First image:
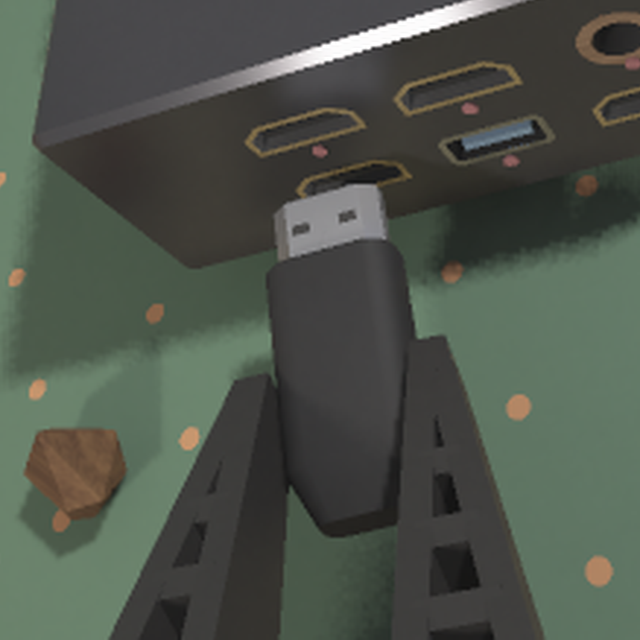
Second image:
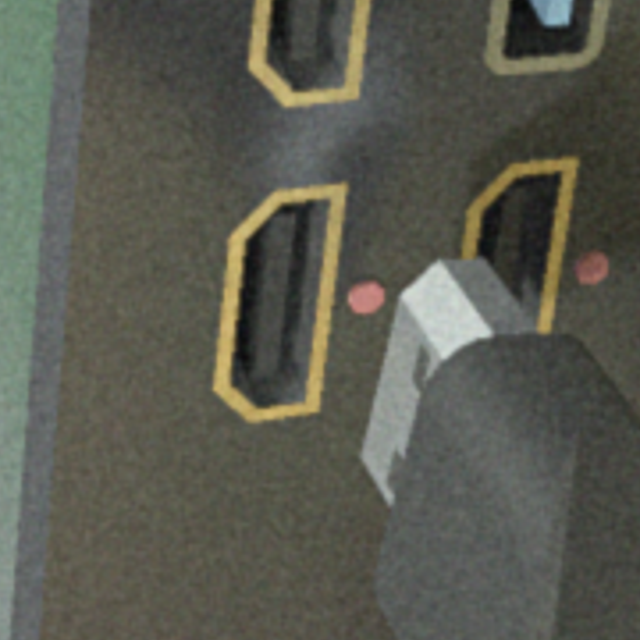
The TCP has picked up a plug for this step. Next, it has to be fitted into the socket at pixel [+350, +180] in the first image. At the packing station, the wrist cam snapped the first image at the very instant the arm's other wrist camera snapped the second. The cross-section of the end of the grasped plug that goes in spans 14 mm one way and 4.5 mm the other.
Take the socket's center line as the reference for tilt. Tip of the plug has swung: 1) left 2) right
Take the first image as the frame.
1
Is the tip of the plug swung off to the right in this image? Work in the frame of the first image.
No.
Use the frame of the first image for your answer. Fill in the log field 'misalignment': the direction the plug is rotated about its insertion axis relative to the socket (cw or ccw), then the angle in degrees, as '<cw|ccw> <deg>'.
cw 9
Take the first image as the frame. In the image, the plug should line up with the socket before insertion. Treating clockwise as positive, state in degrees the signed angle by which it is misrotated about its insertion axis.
+9°
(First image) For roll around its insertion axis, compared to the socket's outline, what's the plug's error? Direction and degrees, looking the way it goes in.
Clockwise 9°
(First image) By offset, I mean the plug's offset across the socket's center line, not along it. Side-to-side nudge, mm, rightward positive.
3 mm
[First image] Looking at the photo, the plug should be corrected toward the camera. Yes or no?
No
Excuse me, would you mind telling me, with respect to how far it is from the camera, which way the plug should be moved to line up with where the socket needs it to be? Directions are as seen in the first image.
Farther from the camera
